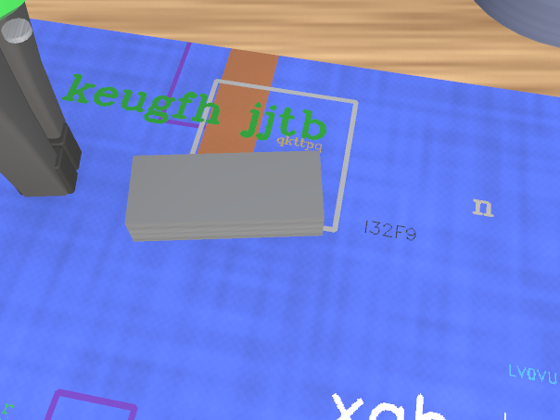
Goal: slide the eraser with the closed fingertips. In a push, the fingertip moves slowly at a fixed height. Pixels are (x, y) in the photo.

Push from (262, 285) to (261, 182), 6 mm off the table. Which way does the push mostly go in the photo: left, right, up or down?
up

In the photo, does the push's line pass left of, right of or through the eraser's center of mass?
Right of it

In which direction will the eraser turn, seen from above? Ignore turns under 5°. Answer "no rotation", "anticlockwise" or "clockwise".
anticlockwise
